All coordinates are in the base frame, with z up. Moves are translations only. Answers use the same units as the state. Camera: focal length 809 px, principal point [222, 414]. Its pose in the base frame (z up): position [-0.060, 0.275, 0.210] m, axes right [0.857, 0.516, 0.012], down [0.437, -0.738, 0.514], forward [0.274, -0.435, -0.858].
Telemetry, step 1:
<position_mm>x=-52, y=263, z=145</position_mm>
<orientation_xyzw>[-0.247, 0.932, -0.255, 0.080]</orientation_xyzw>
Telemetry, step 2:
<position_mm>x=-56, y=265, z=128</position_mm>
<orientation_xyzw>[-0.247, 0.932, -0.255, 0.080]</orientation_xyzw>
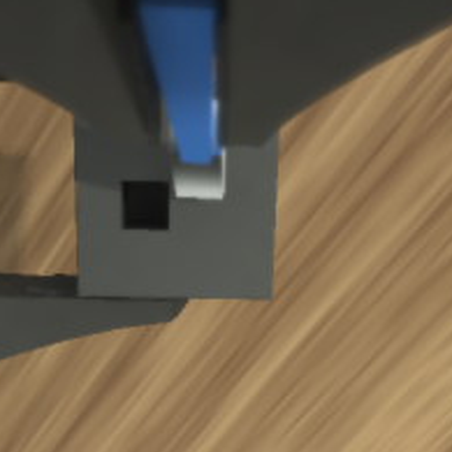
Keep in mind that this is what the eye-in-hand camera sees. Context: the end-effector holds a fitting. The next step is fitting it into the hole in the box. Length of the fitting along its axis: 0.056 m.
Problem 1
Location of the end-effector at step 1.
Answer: x=-52, y=263, z=145
